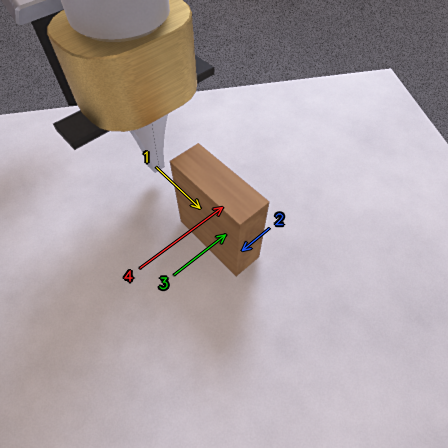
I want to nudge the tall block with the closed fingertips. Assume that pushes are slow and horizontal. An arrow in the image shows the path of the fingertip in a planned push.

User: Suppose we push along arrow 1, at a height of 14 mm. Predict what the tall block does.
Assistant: It slides along with almost no turn.
